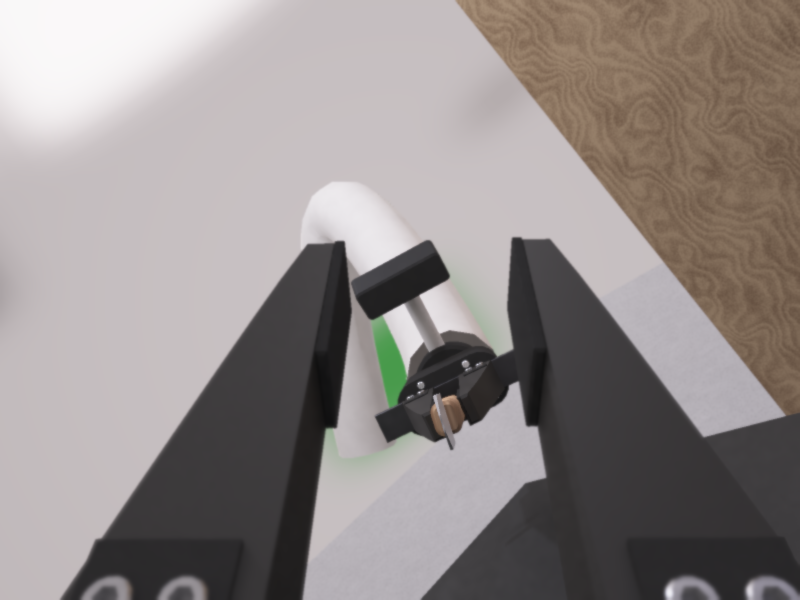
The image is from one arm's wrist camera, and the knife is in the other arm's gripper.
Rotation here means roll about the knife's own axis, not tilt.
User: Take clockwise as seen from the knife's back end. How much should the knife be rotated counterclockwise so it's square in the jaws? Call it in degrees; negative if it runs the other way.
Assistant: -8
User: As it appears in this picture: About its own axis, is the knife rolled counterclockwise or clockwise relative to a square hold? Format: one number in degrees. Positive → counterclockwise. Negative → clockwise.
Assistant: -8
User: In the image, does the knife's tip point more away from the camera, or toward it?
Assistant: toward
